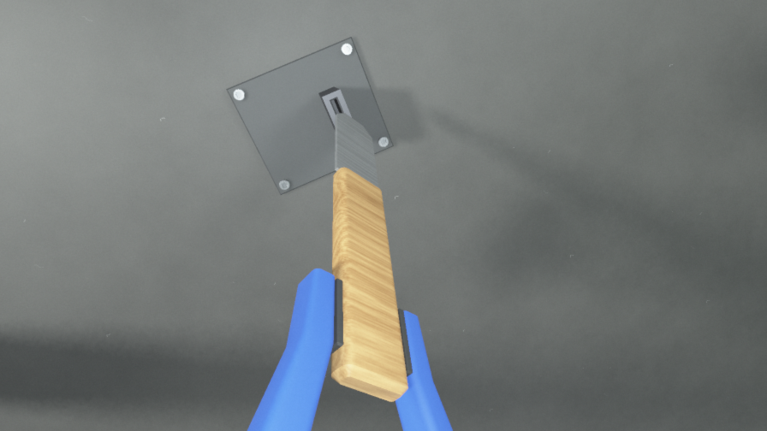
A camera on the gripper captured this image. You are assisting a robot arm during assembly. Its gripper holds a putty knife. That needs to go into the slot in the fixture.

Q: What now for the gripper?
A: Swing the putty knife's rear end 5 degrees right and 21 degrees up in the image, pivoting on its tip. Turn it 31 degrees clockwise, as seen from its rear end. Move the putty knife 4.9 mm left and 1.2 mm down in the image. Then guide it straight in.
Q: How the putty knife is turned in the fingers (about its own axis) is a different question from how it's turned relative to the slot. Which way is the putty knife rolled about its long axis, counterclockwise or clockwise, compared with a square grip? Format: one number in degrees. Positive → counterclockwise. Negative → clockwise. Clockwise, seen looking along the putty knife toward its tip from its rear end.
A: 0
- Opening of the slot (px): (343, 121)
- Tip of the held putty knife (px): (353, 120)
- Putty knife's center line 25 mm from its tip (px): (355, 145)
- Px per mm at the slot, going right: 1.9
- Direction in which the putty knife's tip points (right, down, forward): [-0.08, -0.63, 0.77]
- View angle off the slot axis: 8 degrees
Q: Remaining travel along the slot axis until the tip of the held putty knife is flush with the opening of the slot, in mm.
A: Hard to tell when looking along the axis: about 0 to 12 mm. A look from the side would settle it.
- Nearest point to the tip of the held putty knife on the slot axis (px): (344, 122)
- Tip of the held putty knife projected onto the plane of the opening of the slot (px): (352, 118)
